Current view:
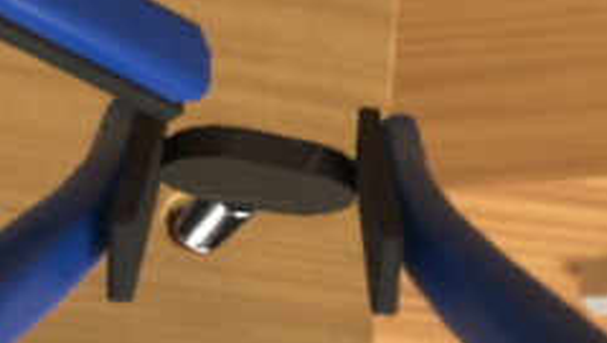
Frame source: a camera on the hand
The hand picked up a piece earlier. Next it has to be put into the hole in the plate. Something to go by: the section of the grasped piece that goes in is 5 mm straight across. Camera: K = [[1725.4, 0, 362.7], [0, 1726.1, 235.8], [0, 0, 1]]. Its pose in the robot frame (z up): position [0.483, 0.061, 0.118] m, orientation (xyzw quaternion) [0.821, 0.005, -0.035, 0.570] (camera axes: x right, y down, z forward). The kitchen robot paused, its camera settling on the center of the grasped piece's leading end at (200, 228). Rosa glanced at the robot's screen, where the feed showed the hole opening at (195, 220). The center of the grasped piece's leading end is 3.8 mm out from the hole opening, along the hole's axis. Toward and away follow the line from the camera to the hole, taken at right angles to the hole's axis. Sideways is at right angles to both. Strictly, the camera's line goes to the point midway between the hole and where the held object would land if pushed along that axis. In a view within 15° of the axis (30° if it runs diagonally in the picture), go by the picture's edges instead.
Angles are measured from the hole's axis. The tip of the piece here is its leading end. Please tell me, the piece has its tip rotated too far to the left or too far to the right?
Too far to the left.

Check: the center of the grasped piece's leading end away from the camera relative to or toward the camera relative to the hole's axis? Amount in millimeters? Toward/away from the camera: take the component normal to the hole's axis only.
toward, 2.1 mm

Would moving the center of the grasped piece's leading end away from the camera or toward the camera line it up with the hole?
away

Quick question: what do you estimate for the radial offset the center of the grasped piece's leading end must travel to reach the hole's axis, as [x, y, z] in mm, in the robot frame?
[-0.1, 0.0, -2.2]

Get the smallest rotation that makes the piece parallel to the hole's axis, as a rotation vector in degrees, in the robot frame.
[-3, 1, 6]

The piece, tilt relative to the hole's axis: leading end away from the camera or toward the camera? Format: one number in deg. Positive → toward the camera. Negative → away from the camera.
-1

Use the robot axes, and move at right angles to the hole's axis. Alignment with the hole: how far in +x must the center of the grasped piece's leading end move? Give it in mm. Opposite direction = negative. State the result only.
-0.1
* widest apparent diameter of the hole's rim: 59 px
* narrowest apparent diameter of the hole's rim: 54 px
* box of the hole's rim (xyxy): [166, 192, 224, 247]
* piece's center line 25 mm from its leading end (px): (280, 151)
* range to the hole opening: 17.1 cm
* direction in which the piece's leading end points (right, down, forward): [-0.35, 0.25, 0.90]
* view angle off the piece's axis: 22°
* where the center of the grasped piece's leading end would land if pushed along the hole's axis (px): (193, 241)
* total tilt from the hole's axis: 7°
